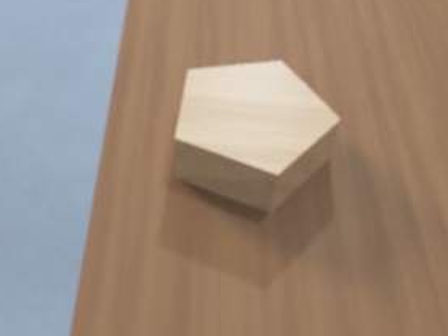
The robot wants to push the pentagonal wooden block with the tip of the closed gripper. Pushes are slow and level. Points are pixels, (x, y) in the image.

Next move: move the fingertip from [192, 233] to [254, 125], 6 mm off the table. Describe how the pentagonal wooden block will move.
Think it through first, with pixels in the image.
In the image, it goes mostly up.
The center of mass is at [249, 129]. Projected to the push's height, it's at [248, 134].
The push's line passes through the center of mass.
Pushing up, through the center of mass, slides it with almost no turn.
Answer: It slides along with almost no turn.
